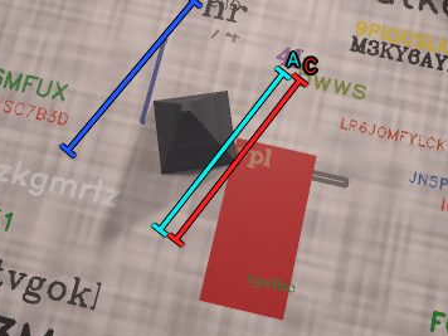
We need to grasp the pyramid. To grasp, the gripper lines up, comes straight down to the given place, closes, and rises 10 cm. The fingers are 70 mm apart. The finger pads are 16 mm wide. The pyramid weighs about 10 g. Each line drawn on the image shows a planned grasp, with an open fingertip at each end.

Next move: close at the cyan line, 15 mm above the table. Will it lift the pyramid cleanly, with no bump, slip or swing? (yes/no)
no
